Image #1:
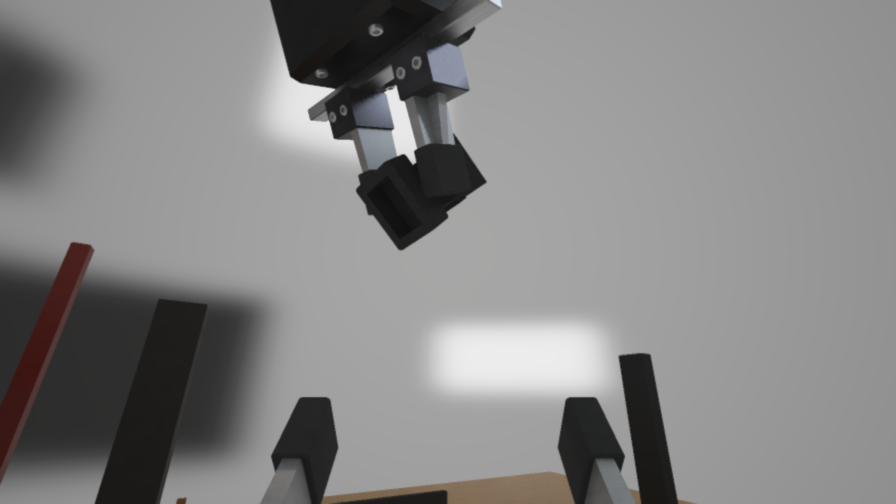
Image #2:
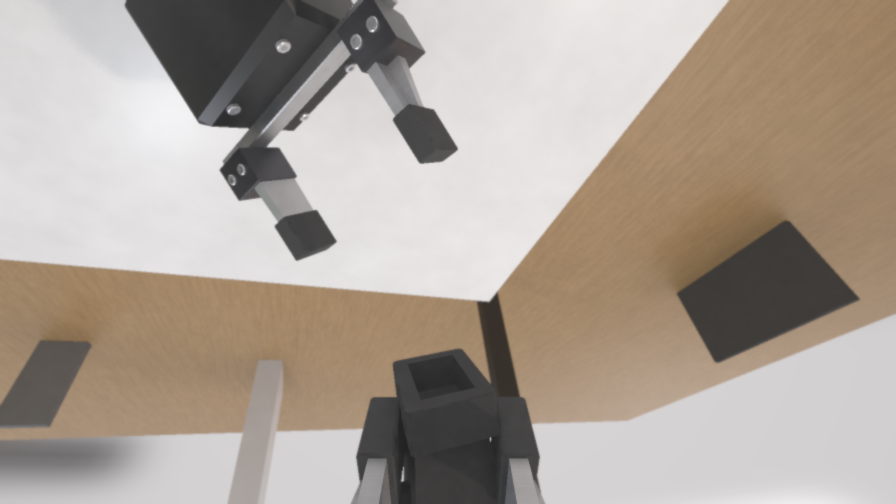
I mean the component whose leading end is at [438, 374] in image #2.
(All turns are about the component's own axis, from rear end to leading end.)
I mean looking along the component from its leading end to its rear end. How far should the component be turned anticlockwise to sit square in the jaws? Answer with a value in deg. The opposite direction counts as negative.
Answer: -15
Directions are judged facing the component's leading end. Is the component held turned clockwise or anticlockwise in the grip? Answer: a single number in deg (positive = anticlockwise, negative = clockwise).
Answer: 15
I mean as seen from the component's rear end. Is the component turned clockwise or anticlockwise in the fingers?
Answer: clockwise
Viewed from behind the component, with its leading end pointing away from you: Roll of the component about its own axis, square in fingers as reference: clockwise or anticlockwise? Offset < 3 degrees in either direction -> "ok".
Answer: clockwise
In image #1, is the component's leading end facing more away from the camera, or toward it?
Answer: toward
